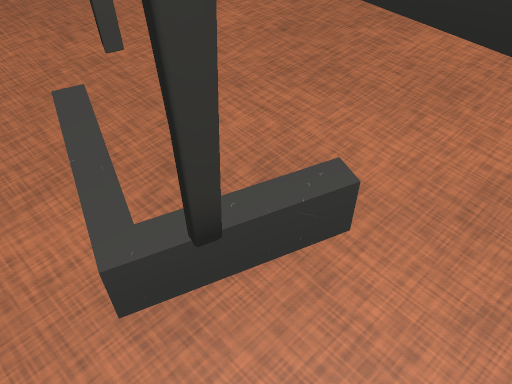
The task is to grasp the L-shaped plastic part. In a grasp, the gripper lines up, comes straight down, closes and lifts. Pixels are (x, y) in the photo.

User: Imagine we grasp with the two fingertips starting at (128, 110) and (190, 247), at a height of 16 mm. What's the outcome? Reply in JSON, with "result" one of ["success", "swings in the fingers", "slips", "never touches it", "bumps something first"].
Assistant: {"result": "bumps something first"}
